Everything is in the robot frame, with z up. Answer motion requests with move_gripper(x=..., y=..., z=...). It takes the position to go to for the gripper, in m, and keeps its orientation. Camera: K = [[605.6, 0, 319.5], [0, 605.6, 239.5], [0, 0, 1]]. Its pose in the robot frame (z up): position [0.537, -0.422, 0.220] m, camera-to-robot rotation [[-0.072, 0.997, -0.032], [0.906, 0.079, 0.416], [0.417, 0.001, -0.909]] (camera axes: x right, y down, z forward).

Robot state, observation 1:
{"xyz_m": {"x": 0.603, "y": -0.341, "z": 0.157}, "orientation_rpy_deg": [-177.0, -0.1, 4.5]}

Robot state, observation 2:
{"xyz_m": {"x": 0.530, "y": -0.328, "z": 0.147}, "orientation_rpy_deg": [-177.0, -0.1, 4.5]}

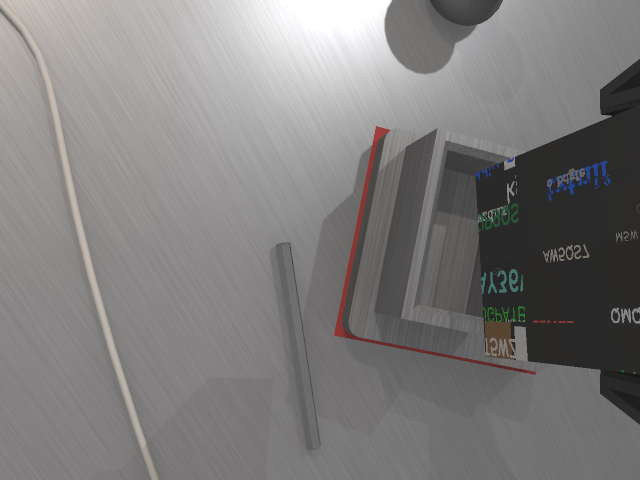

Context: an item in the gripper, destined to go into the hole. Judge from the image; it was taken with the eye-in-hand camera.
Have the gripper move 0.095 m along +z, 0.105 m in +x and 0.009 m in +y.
move_gripper(x=0.635, y=-0.319, z=0.242)
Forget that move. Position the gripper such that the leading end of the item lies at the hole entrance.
move_gripper(x=0.522, y=-0.313, z=0.113)
